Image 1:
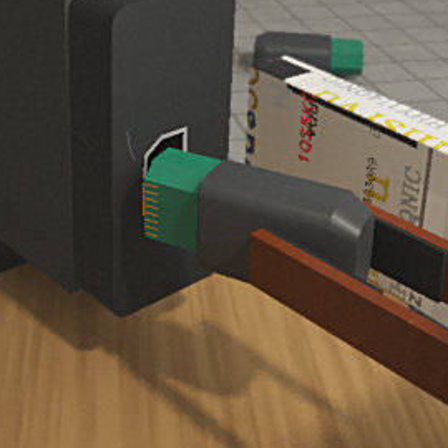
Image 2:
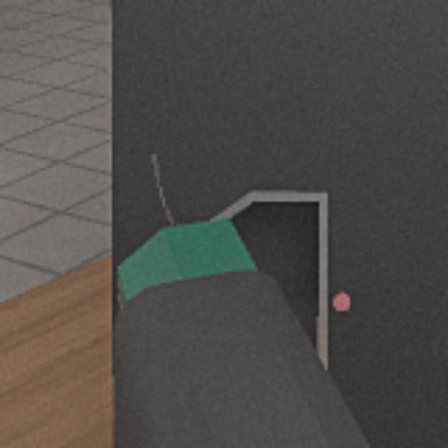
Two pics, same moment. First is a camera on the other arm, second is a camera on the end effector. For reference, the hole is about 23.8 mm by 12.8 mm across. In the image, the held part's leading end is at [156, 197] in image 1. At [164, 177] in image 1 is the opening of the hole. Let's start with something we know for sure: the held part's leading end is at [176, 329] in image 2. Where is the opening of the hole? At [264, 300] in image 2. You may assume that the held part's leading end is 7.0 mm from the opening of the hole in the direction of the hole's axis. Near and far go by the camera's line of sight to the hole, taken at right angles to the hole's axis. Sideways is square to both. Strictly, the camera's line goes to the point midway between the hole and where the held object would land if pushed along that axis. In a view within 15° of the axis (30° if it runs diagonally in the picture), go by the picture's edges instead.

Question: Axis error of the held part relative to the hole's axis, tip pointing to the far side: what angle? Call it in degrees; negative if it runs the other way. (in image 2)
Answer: 6

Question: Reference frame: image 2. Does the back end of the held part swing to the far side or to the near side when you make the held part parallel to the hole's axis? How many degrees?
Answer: 6° to the far side

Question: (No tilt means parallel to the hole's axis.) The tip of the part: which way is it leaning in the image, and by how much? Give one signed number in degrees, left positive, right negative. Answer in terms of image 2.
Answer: 19°

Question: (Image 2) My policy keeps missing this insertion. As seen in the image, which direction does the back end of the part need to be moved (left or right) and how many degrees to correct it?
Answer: Left, 19 degrees

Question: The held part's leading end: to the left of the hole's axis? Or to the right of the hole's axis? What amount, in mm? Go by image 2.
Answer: 9 mm left
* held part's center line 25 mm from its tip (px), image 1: [244, 222]
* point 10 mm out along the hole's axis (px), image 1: [190, 191]
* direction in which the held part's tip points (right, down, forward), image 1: [-0.86, -0.18, 0.48]
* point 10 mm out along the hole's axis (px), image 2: [254, 344]
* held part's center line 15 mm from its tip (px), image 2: [200, 398]
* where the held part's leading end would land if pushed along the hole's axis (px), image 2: [187, 299]
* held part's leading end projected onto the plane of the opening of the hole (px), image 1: [138, 187]

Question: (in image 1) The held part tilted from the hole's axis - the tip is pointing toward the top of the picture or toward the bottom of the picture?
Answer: down

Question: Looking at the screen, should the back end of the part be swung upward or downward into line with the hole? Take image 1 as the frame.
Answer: downward

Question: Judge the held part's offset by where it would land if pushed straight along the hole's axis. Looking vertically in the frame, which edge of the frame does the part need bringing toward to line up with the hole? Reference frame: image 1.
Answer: The top edge

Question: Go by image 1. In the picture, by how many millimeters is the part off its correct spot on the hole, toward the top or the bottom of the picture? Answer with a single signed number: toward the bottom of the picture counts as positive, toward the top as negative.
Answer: +6 mm
